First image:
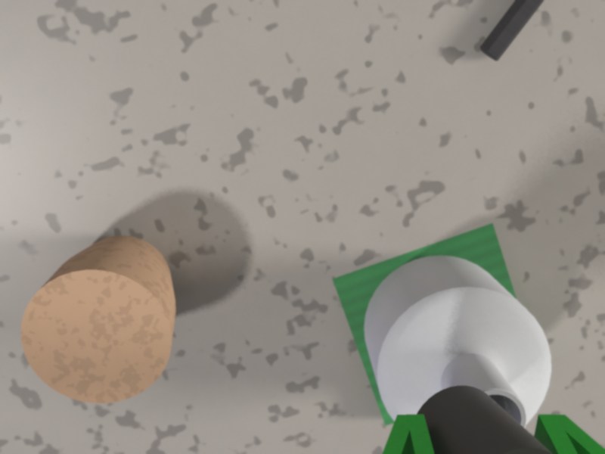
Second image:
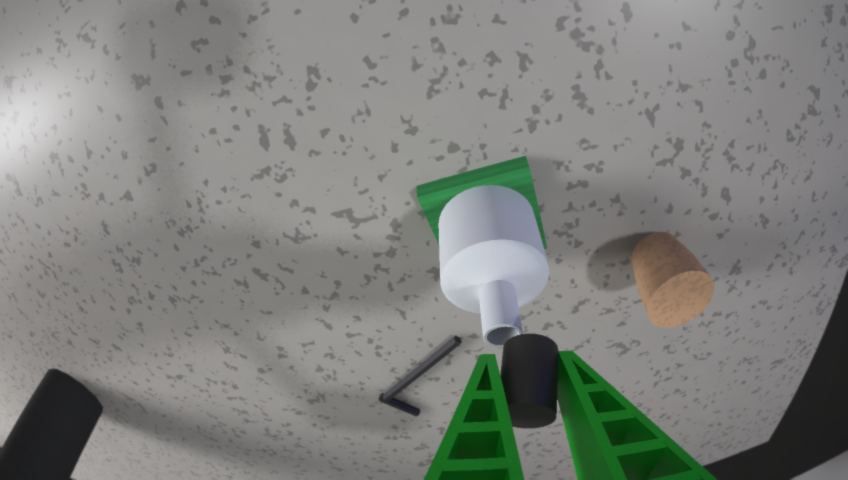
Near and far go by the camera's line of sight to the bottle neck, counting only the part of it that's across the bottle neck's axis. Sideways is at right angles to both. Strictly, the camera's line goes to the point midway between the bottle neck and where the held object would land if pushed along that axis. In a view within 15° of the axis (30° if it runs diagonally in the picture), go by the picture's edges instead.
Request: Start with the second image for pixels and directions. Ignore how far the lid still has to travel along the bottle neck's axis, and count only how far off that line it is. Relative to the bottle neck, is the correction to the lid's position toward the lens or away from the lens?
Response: Toward the lens

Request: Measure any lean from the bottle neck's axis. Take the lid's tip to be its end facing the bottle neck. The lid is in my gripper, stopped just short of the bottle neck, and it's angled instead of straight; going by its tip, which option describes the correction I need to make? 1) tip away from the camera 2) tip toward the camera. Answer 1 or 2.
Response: 2

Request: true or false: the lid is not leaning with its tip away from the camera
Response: false

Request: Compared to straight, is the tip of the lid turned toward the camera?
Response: No

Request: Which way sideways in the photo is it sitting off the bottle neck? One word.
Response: right

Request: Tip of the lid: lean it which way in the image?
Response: Left
